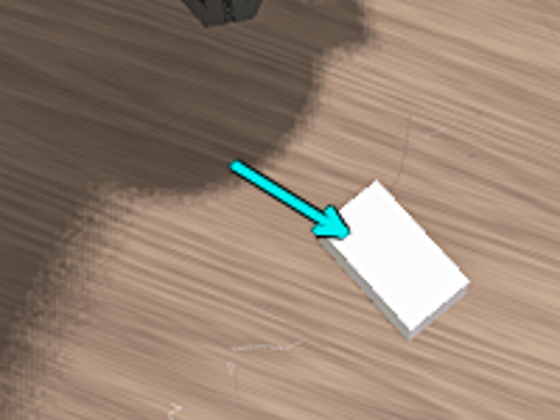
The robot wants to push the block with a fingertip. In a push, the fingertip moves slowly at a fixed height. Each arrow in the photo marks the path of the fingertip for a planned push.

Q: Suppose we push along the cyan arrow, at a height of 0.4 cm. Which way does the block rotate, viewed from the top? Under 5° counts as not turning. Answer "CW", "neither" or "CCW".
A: neither
